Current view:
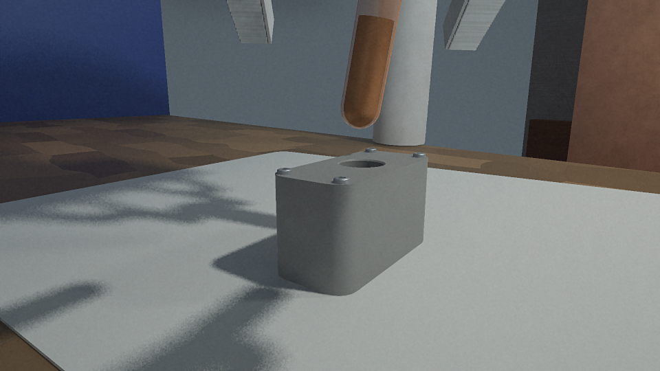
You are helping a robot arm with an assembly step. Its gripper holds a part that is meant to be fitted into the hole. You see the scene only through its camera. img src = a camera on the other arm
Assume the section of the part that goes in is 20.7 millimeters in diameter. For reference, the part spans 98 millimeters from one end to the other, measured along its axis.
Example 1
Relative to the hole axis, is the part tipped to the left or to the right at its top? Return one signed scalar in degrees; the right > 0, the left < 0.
9
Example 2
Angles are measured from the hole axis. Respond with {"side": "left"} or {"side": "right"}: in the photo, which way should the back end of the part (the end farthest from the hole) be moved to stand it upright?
{"side": "left"}
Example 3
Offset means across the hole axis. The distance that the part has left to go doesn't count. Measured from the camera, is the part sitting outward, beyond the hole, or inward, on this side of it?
Outward
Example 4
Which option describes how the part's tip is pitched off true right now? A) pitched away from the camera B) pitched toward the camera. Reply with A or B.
A
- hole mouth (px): (361, 163)
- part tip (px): (356, 127)
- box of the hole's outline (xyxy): [339, 159, 383, 167]
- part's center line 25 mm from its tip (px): (365, 79)
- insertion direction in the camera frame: [0.00, 0.97, 0.22]
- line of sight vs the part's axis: 82 degrees
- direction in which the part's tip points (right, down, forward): [-0.16, 0.95, 0.27]
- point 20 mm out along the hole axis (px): (362, 120)
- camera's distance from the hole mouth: 19.9 cm
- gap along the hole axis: 14.4 mm
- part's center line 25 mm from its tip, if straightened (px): (357, 78)
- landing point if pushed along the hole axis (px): (356, 155)
